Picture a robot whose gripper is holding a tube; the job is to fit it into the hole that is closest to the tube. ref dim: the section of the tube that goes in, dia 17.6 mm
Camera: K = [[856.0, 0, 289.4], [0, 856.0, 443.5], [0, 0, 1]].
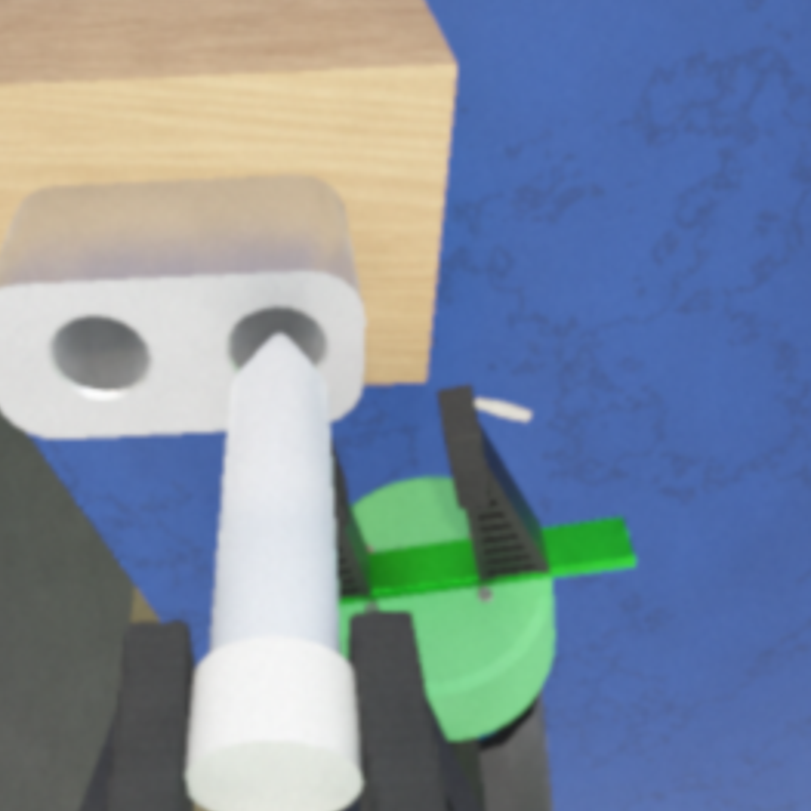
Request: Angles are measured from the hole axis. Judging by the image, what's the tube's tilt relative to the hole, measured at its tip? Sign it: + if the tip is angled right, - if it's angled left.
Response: 2°
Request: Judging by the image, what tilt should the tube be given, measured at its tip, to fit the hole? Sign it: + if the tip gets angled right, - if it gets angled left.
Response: -2°
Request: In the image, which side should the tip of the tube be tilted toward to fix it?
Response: Left
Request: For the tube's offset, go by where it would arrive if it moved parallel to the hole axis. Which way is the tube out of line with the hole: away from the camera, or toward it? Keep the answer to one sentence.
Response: It is out of line toward the camera.
